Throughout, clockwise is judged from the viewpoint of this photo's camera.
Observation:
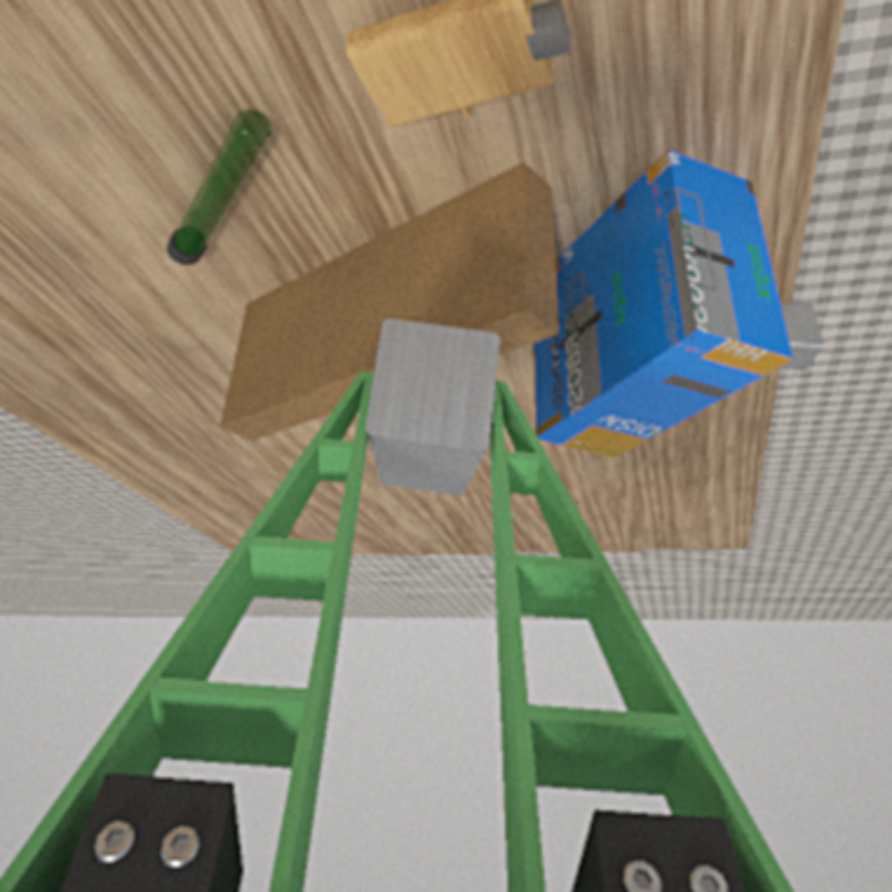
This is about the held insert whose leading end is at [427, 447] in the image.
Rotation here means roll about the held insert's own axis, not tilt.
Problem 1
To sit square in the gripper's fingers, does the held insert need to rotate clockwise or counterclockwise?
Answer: counterclockwise
